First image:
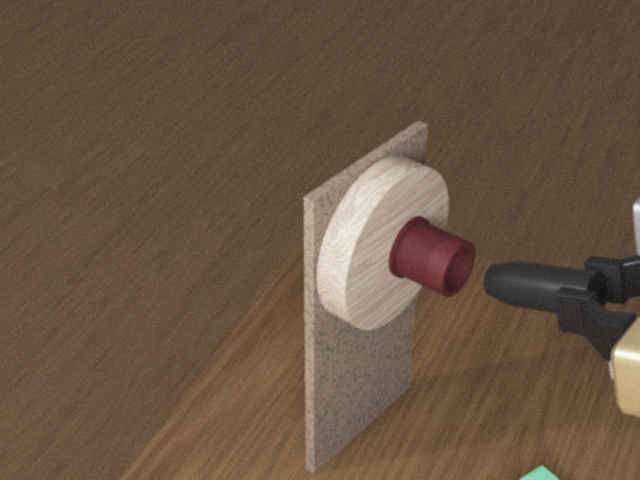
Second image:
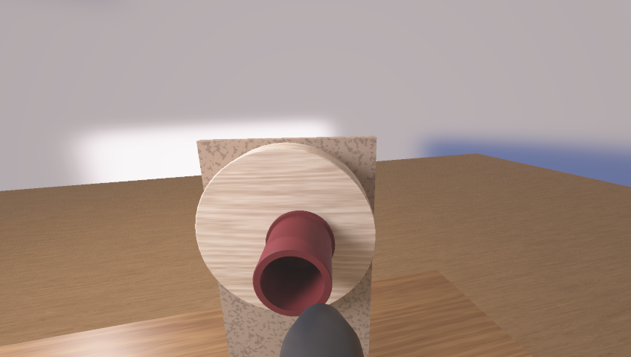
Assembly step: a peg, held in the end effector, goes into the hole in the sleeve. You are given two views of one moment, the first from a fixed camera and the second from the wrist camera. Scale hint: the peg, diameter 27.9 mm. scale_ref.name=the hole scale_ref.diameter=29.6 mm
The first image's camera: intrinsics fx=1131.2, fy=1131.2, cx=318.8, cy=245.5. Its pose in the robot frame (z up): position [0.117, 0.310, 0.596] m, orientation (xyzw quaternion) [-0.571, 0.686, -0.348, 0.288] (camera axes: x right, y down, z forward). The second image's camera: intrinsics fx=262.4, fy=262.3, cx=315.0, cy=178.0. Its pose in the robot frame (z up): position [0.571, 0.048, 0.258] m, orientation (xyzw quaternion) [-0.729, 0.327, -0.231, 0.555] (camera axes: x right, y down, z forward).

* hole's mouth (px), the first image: (459, 270)
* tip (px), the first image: (492, 279)
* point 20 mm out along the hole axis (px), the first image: (487, 283)
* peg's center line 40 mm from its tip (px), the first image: (550, 288)
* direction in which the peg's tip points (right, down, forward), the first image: [-0.77, -0.11, 0.63]
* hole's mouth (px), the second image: (292, 284)
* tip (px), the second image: (321, 327)
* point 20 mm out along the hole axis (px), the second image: (285, 319)
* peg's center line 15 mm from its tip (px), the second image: (321, 351)
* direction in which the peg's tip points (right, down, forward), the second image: [0.01, 0.01, 1.00]
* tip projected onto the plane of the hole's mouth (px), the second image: (322, 299)
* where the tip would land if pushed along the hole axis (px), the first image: (470, 269)

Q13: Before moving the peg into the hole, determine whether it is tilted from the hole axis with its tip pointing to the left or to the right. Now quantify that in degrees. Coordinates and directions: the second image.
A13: left, 0.4°

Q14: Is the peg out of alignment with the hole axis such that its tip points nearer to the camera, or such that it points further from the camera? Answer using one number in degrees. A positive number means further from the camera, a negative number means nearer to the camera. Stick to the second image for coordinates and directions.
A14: 16.8

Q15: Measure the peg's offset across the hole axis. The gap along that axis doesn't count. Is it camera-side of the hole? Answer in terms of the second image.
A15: No.
